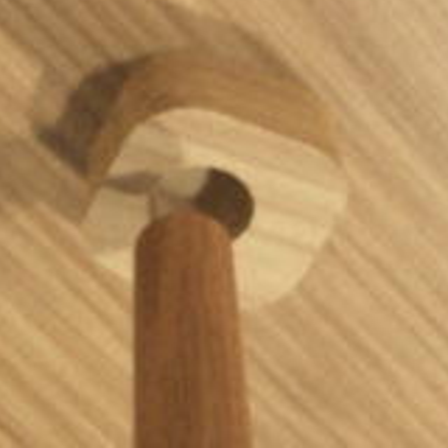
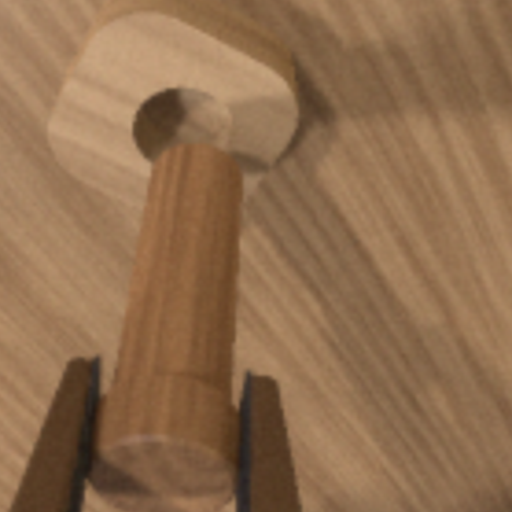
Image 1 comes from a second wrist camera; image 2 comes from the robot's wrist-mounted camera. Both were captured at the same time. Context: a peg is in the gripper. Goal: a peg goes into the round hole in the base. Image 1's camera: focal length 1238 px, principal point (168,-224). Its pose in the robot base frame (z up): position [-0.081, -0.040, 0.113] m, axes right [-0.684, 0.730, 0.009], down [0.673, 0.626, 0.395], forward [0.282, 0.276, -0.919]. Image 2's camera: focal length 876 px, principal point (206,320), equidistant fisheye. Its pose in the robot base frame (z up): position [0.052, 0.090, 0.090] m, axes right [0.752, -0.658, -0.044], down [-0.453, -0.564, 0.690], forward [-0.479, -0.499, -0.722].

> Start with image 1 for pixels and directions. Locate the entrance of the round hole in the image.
(200,209)
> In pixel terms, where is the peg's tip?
(183,248)
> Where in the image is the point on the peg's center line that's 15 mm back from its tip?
(187,340)
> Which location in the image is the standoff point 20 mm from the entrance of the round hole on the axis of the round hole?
(206,328)
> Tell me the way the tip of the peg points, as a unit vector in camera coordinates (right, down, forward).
[-0.02, -0.36, 0.93]
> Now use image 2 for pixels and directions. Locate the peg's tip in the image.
(196,178)
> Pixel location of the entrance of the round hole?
(183,132)
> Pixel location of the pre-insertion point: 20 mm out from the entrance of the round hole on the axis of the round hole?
(173,215)
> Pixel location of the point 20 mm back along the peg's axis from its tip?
(185,278)
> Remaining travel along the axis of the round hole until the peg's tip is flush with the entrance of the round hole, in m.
0.0089 m
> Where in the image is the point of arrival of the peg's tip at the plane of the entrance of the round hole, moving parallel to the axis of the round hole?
(200,144)
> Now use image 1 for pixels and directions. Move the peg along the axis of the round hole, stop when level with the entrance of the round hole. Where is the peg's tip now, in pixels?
(181,199)
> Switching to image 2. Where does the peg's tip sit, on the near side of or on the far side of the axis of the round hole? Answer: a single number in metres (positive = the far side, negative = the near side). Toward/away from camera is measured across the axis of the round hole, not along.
0.0018
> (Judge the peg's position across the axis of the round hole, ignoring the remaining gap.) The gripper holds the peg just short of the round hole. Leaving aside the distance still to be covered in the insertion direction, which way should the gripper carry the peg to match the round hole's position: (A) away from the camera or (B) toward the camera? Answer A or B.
B
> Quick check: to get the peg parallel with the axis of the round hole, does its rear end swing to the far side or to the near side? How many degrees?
2° to the near side
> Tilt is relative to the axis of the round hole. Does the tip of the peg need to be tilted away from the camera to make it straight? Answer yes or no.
yes
